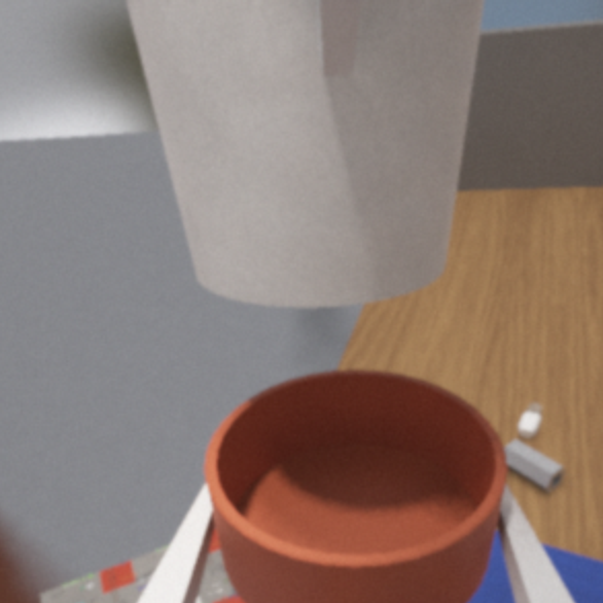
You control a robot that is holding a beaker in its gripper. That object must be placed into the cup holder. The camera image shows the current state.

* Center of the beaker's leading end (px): [321, 264]
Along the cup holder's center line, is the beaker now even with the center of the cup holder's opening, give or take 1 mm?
No
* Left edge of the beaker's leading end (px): [198, 268]
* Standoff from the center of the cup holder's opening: 30 mm
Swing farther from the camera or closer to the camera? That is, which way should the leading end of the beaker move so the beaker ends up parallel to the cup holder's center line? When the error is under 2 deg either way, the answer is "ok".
Farther
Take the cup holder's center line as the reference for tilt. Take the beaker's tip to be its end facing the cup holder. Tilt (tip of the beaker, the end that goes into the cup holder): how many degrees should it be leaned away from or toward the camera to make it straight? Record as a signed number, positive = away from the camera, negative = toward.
8°
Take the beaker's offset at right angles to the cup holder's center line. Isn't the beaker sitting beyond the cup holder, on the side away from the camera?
Yes
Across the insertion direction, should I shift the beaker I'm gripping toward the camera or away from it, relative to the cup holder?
I should shift it toward the camera.
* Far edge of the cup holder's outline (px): [352, 374]
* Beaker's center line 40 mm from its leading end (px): [308, 11]
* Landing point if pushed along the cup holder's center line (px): [326, 390]
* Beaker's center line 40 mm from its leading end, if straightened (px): [312, 13]
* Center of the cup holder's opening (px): [356, 450]
